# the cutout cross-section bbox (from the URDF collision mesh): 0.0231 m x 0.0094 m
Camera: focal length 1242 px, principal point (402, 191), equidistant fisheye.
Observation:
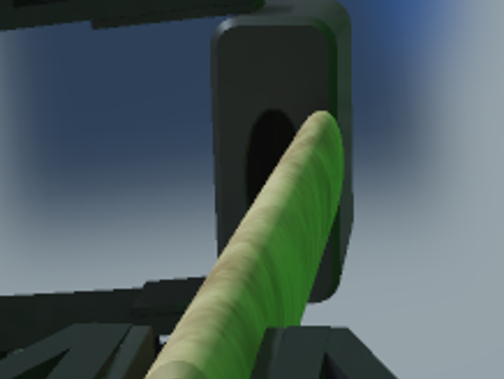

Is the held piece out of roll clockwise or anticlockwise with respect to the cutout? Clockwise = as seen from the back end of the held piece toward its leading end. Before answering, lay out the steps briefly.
Across its leading end, its midline runs from (292, 177) to (336, 183)
Matched to the cutout, that would run from (292, 180) to (336, 180)
So it's rolled about 9° clockwise
So: Clockwise

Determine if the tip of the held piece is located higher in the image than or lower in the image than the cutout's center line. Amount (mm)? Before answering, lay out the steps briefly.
Leading end at (314, 180), cutout at (275, 181)
Gap along the axis ≈ 4.3 mm
Pushed straight in, it lands at (316, 174)
Its miss has a component of 6.9 px toward the top of the picture
Scale that way ≈ 6.13 px/mm
Offset = 6.9 / 6.13 = 1.1 mm
So: Higher, 1.1 mm

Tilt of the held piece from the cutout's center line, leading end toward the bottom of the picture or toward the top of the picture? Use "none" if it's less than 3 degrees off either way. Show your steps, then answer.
Leading end at (314, 180)
50 mm back along its center line: (276, 266)
If it were straight, that would be at (276, 275)
The difference has a component of 8.4 px toward the top of the picture
At about 8.22 px/mm, that's 8.4 / 8.22 = 1.0 mm
Its back end leans asin(1.0 / 50) = 1° that way, so its leading end points toward the bottom of the picture
So: none

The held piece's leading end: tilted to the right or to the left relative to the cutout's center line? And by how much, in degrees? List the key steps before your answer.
Leading end at (314, 180)
50 mm back along its center line: (276, 266)
If it were straight, that would be at (276, 275)
The difference has a component of 0.5 px to the left
At about 8.52 px/mm, that's 0.5 / 8.52 = 0.1 mm
Its back end leans asin(0.1 / 50) = 0° that way
So: 0 degrees
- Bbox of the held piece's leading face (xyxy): [291, 117, 337, 242]
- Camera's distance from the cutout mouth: 19.8 cm
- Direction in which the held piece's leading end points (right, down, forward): [0.02, -0.21, 0.98]
